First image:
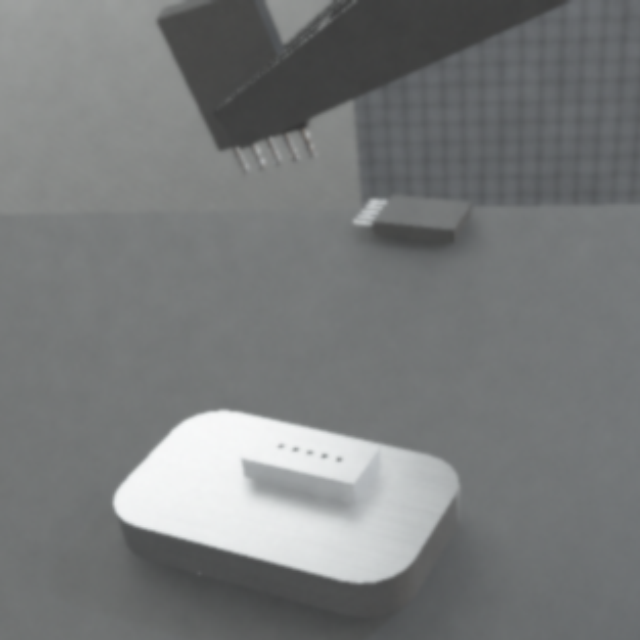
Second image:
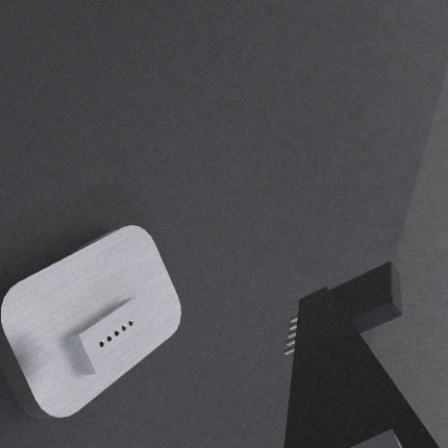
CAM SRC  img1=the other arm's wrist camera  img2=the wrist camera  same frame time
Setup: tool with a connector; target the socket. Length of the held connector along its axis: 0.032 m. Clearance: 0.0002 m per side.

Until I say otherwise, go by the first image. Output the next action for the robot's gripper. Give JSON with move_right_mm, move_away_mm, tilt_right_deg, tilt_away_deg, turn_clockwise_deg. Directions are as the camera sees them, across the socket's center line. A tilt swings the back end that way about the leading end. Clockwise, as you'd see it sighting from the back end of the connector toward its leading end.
{"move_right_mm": -1.2, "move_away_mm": -12.6, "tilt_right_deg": 16, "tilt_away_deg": 2, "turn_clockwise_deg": 14}
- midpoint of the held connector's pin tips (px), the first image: [279, 164]
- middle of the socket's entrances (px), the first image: [309, 452]
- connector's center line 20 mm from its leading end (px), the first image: [235, 66]
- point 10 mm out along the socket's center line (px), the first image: [304, 413]
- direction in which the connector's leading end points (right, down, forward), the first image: [0.34, 0.67, 0.66]
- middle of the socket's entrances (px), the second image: [117, 333]
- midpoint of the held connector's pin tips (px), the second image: [288, 335]
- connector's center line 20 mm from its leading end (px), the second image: [352, 306]
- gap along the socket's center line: 59 mm
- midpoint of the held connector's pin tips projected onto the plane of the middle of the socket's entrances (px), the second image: [142, 356]
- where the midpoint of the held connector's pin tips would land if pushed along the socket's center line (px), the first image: [310, 418]
